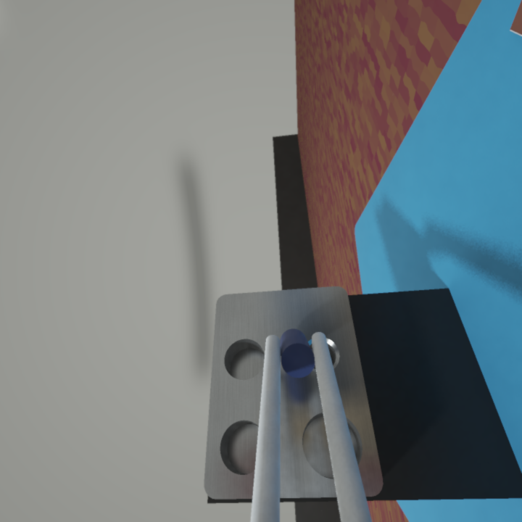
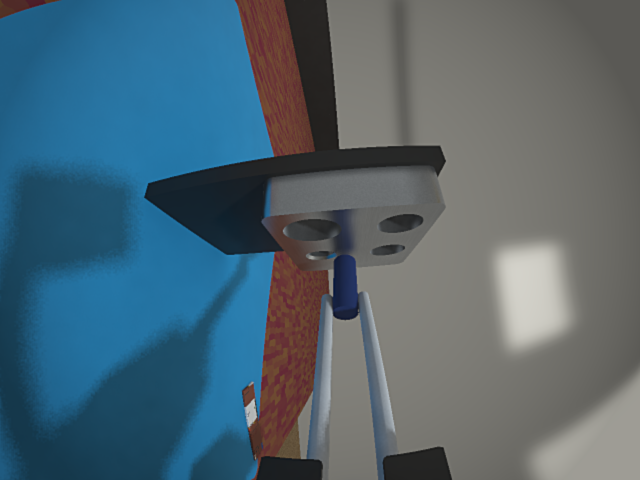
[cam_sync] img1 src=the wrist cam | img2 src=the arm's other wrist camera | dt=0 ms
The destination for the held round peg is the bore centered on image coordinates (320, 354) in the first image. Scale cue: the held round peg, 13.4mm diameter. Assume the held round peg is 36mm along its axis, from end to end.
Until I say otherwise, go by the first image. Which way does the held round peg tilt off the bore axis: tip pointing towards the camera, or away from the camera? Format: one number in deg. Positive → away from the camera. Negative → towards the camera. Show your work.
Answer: Tip at (293, 341)
30 mm back along its center line: (297, 356)
If it were straight, that would be at (290, 318)
The difference has a component of 34.2 px towards the camera
At about 2.3 px/mm, that's 34.2 / 2.3 = 14.9 mm
Its rear end leans asin(14.9 / 30) = 30° that way, so its tip points away from the camera
Answer: 30

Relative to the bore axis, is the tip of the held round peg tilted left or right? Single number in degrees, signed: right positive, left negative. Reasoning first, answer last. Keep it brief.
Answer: Tip at (293, 341)
30 mm back along its center line: (297, 356)
If it were straight, that would be at (290, 318)
The difference has a component of 7.0 px right
At about 2.39 px/mm, that's 7.0 / 2.39 = 2.9 mm
Its rear end leans asin(2.9 / 30) = 6° that way, so its tip points left
Answer: -6

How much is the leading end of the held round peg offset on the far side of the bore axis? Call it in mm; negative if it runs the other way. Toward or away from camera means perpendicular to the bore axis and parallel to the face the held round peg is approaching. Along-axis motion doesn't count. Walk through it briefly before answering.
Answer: The first image: tip at (293, 341), bore at (320, 354)
The second image: tip at (344, 262), bore at (321, 255)
Let g be the gap along the axis, d the offset away from the first image's camera, and s the offset to the right in the first image
s ≈ -14.0 mm
In the first image it looks 3.5 mm out along the axis: 0.29 g + 0.95 d + 0.14 s = 3.5
In the second image it looks 4.8 mm out along the axis: 0.96 g + 0.28 d - 0.01 s = 4.8
Solving: g = 3.5 mm, d = 4.7 mm
Answer: 4.7

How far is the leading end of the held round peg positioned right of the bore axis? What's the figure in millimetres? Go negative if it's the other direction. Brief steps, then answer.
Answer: Tip at (293, 341), bore at (320, 354)
Gap along the axis ≈ 3.5 mm
Pushed straight in, it lands at (293, 344)
Its miss has a component of 27.6 px left
Scale that way ≈ 1.98 px/mm
Offset = 27.6 / 1.98 = 13.9 mm
Answer: -13.9
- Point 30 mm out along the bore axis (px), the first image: (323, 333)
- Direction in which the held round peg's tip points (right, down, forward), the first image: [0.04, 0.04, 1.00]
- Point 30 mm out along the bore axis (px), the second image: (323, 307)
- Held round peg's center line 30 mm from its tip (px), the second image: (345, 303)
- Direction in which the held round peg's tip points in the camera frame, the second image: [0.06, -0.65, 0.76]
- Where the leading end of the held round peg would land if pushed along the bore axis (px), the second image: (344, 256)

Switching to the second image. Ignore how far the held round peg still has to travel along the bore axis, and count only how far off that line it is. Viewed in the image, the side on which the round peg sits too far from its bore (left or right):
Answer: Right

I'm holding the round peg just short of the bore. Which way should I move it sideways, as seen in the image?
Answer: Left.

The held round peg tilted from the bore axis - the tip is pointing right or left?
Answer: Right

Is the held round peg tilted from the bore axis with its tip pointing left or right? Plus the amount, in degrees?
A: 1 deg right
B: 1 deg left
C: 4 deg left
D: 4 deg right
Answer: D
